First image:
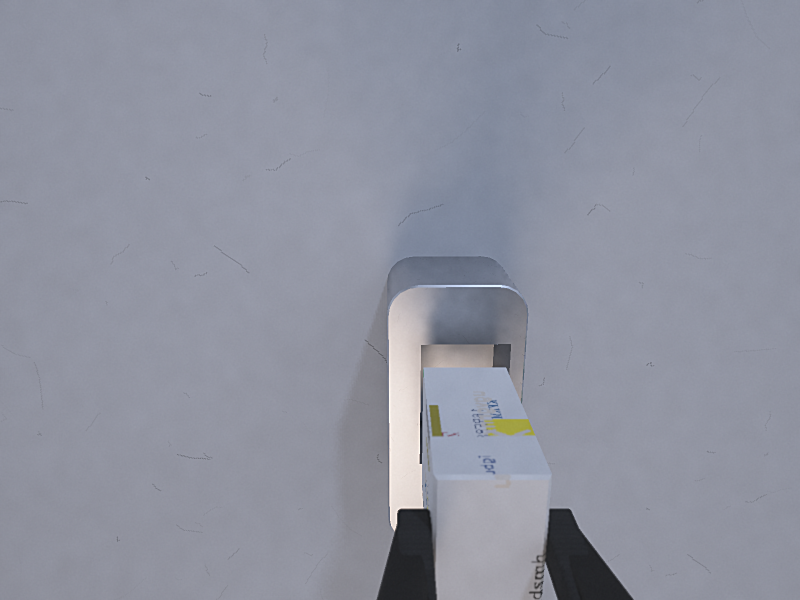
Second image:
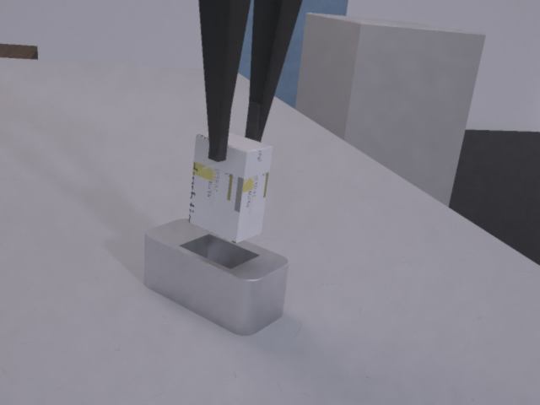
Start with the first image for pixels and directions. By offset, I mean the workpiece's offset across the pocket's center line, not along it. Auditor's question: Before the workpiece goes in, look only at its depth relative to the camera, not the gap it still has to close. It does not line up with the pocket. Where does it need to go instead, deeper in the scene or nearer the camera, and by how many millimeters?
Deeper in the scene, 1.6 mm
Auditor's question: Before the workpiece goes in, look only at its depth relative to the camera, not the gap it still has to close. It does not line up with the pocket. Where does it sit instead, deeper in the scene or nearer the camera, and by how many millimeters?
Nearer the camera, 1.6 mm
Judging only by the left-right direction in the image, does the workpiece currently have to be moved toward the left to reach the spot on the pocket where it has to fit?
No
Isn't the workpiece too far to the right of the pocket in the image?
No
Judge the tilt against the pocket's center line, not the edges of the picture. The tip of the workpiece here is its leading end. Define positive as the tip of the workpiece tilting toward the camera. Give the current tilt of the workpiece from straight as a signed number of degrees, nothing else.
-2
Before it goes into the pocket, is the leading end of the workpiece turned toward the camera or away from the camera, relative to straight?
away
